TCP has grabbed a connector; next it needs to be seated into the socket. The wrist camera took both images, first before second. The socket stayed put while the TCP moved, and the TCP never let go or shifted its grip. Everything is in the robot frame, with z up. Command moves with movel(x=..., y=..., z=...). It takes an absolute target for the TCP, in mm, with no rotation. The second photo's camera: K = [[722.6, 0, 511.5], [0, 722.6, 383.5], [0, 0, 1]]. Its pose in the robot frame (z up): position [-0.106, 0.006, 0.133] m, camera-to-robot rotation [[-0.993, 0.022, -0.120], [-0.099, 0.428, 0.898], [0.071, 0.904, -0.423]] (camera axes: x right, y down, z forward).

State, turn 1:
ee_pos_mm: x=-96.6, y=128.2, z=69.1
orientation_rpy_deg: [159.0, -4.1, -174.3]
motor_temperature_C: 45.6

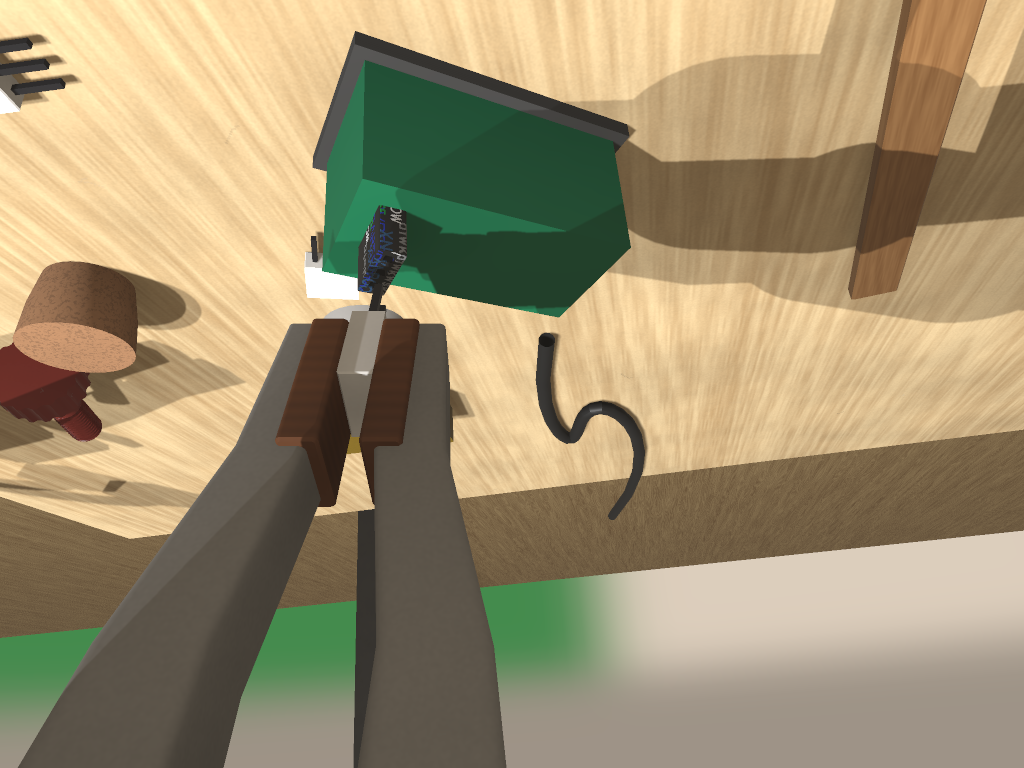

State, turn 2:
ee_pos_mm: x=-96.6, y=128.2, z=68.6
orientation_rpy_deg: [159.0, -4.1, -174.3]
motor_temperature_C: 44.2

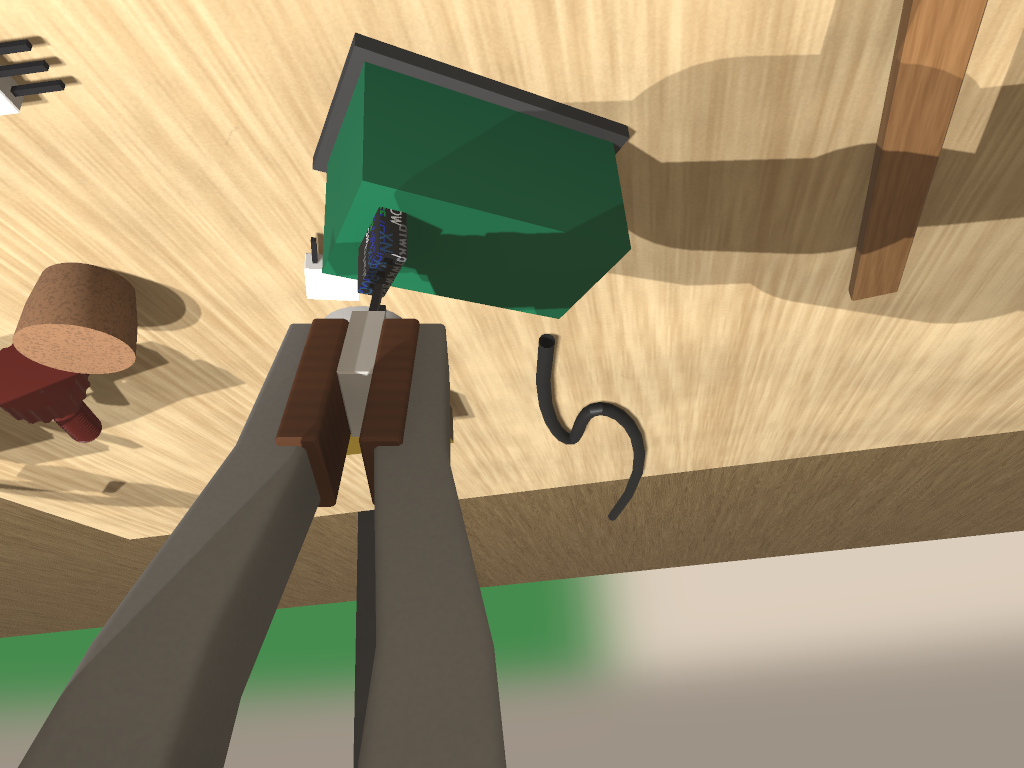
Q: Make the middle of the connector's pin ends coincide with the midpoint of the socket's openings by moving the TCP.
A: movel(x=-96.4, y=128.8, z=60.4)
